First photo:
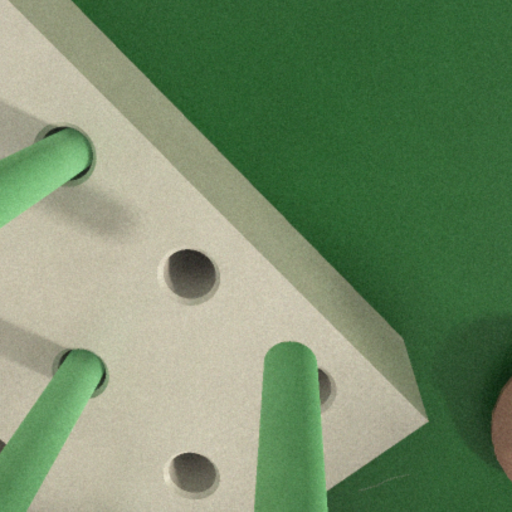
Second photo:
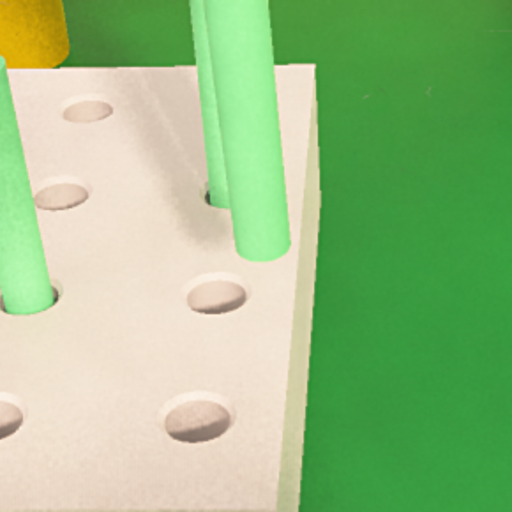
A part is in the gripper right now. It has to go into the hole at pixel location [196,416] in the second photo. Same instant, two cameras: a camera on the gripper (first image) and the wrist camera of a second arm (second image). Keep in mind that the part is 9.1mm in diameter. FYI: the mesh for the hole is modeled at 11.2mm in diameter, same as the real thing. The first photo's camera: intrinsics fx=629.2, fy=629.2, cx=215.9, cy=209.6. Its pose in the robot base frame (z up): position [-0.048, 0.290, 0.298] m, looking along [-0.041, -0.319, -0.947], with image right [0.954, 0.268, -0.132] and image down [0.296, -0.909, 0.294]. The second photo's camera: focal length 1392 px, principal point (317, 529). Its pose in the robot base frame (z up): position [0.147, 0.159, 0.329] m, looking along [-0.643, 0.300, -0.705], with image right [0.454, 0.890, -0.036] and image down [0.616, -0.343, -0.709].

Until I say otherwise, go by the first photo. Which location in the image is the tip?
(290, 364)

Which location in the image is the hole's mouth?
(304, 389)

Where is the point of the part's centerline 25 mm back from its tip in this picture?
(290, 471)

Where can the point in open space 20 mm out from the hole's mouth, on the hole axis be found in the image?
(305, 451)

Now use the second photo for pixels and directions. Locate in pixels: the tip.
(263, 245)

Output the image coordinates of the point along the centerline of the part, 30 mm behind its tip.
(244, 78)

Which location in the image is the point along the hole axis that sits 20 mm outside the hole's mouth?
(184, 318)

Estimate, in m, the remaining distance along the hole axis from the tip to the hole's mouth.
0.0228 m

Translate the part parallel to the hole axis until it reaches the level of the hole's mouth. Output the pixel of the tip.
(271, 356)

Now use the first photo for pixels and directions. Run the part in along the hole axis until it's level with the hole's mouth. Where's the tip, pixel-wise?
(292, 305)

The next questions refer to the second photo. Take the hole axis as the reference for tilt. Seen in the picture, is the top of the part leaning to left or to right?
left

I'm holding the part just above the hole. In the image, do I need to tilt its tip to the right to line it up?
No

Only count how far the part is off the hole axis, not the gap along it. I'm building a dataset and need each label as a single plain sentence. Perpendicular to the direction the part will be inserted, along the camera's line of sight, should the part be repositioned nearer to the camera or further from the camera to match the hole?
It should be repositioned nearer to the camera.

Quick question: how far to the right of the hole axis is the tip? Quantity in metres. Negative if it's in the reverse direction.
0.0137

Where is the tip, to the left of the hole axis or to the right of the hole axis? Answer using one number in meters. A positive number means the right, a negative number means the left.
0.0137

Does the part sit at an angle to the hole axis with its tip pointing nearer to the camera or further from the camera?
Further

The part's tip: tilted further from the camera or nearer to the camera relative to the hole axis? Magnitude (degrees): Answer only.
Further, 3 degrees
